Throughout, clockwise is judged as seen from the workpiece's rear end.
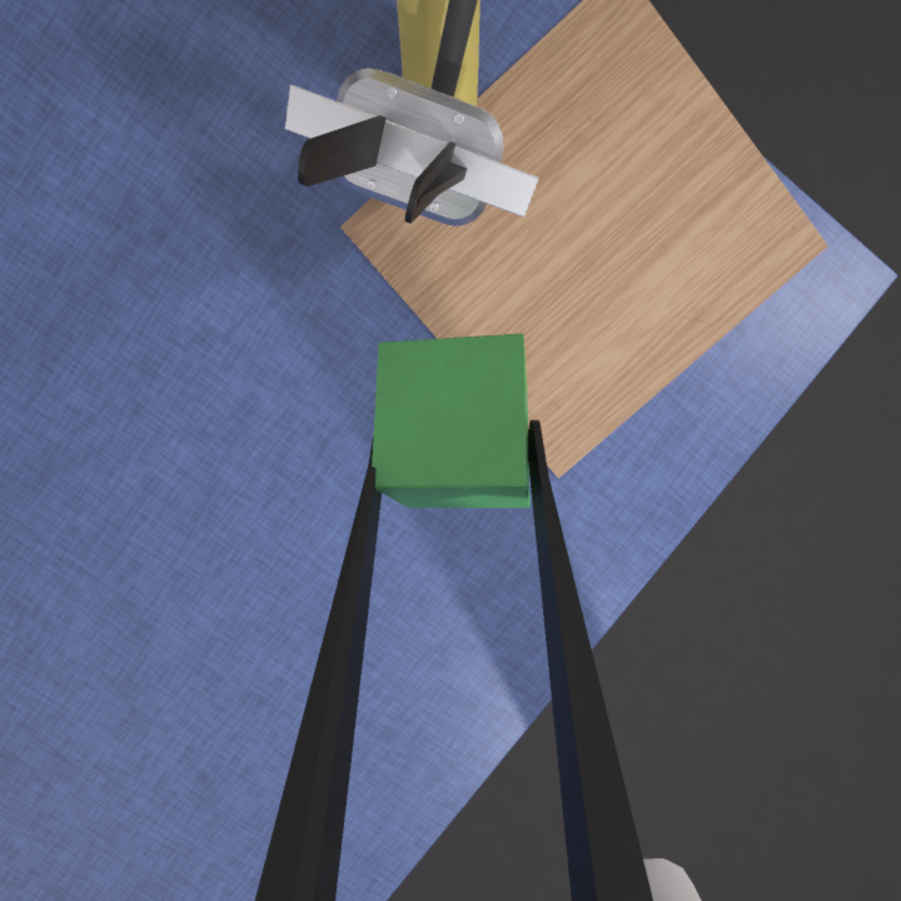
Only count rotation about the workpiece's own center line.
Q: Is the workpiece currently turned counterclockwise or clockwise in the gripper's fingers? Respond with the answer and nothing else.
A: counterclockwise
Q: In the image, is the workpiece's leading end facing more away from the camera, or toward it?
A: away
